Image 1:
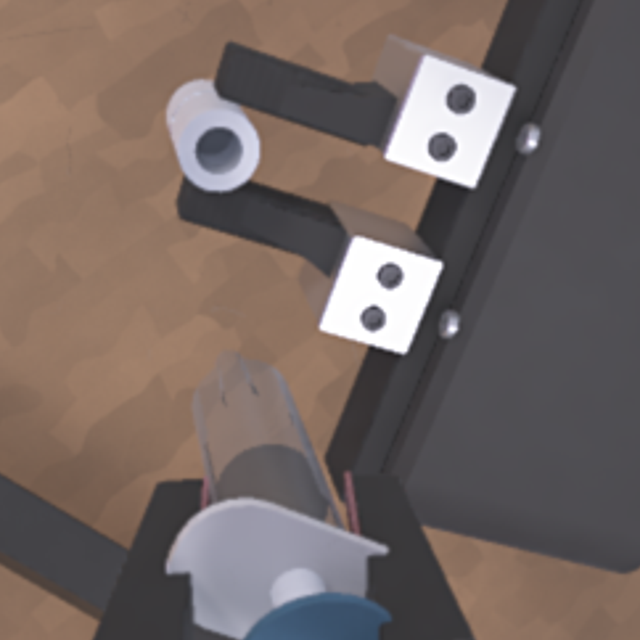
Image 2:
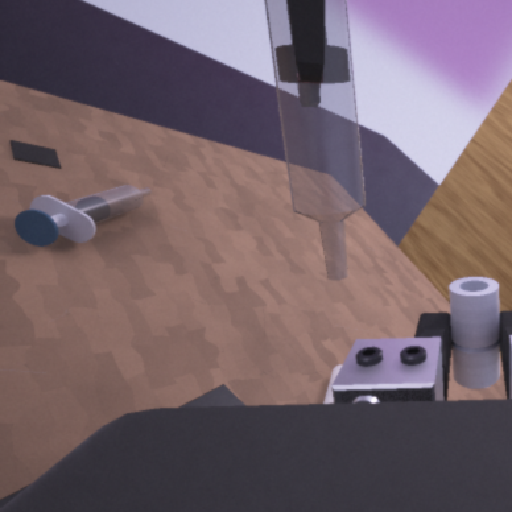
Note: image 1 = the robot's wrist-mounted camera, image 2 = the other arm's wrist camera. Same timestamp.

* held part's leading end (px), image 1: (229, 362)
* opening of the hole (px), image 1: (219, 150)
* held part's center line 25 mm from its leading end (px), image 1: (249, 430)
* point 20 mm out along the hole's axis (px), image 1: (234, 183)
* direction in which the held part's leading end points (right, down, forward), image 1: [-0.15, -0.43, 0.89]
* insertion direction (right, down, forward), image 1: [-0.15, -0.43, 0.89]
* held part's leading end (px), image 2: (338, 277)
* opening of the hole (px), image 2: (474, 285)
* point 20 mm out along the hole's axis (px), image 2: (471, 210)
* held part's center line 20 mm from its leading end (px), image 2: (328, 190)
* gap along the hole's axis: 7.6 mm
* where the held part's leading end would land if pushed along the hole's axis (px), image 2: (341, 307)
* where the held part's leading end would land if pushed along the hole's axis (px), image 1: (224, 344)

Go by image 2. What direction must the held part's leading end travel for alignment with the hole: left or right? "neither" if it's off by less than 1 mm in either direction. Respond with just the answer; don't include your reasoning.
right

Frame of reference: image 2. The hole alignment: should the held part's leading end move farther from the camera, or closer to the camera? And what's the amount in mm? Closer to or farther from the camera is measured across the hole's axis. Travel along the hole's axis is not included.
6.2 mm farther

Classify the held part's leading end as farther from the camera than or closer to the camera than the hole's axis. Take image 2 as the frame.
closer

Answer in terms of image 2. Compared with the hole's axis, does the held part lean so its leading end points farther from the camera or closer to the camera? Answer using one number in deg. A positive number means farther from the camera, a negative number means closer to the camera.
0

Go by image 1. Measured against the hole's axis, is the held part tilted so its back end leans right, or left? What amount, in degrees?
0°
